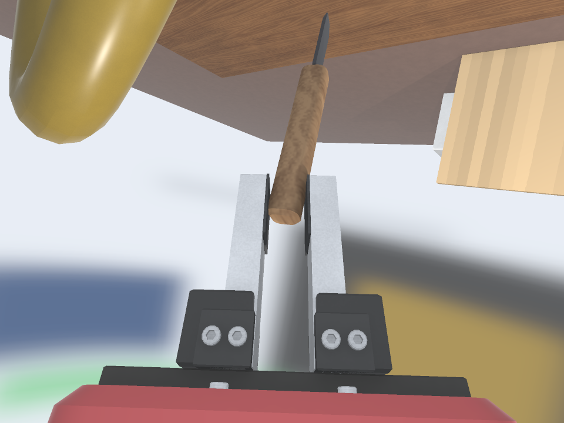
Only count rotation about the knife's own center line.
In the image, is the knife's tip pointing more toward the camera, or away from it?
away
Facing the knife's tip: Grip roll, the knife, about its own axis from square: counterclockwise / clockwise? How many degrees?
14.8° clockwise
